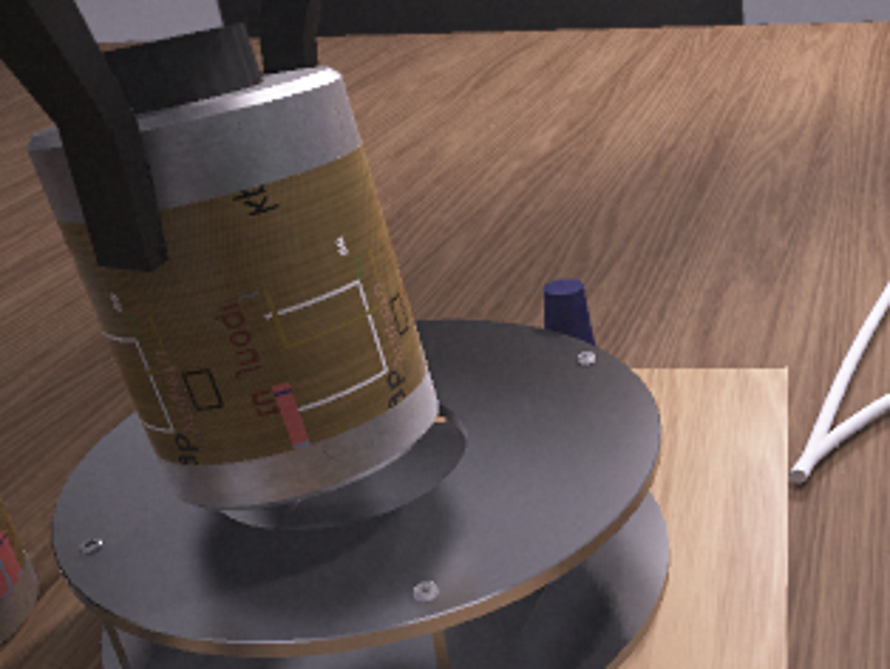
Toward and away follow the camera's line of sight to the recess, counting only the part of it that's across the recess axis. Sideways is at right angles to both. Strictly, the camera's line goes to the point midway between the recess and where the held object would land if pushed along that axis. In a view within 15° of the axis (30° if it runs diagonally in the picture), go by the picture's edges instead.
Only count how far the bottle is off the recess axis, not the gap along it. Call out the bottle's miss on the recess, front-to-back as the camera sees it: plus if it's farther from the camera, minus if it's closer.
-13 mm
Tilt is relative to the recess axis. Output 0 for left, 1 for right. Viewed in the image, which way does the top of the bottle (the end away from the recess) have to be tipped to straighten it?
1
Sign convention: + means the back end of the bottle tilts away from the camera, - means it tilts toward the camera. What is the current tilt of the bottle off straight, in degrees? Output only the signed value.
+8.1
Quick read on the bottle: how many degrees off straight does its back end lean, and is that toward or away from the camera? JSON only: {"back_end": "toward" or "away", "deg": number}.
{"back_end": "away", "deg": 8.1}
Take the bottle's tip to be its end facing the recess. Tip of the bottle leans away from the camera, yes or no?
No
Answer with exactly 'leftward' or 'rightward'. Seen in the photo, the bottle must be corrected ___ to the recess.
rightward
